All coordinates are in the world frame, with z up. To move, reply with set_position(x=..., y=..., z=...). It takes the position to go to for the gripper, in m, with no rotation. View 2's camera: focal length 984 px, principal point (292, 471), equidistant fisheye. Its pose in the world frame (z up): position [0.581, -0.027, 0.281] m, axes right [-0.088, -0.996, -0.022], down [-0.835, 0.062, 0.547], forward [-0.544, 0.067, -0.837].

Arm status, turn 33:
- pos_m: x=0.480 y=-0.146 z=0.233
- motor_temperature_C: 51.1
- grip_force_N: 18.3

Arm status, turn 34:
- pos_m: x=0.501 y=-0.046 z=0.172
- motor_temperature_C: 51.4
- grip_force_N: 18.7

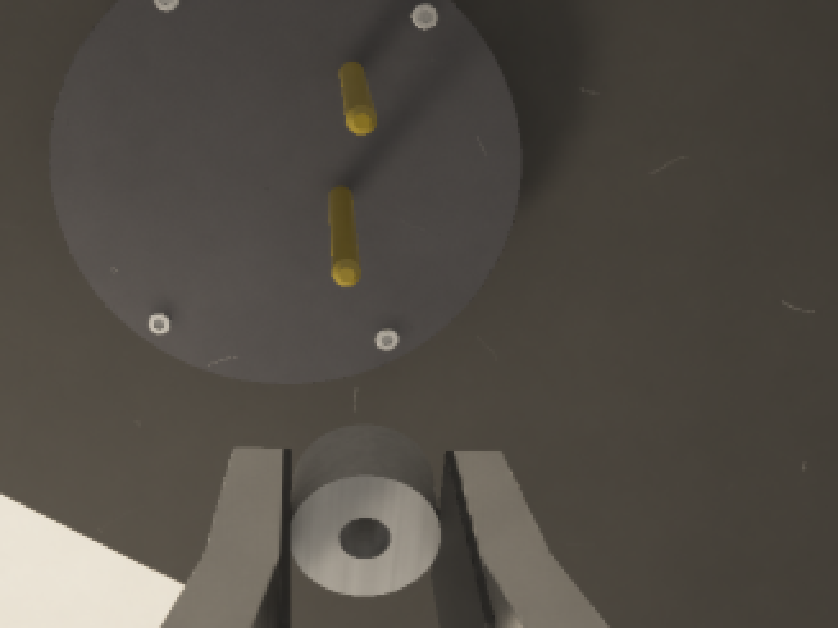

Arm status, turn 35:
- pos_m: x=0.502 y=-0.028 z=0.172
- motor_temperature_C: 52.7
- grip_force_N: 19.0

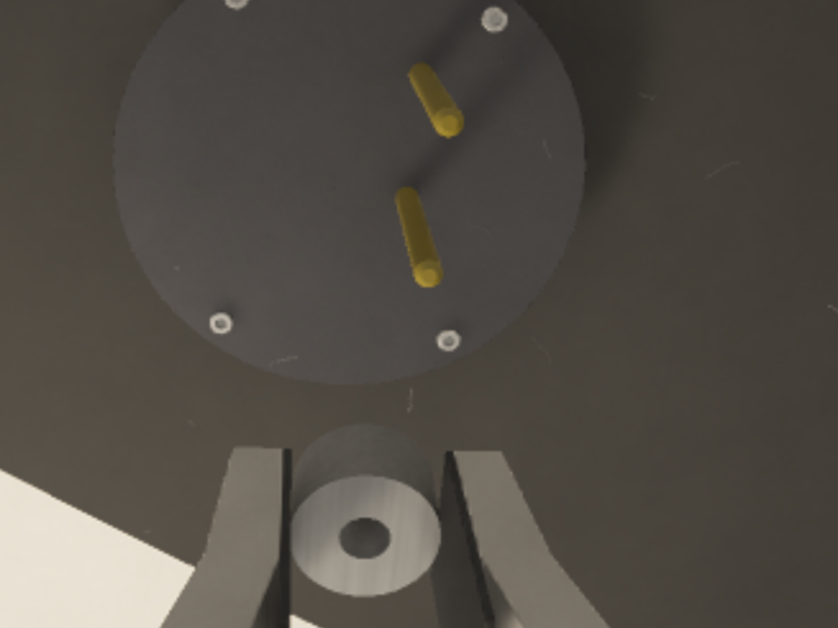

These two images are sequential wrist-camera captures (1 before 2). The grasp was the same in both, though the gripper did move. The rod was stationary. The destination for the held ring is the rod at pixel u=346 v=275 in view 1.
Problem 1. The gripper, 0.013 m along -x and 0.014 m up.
set_position(x=0.489, y=-0.028, z=0.186)
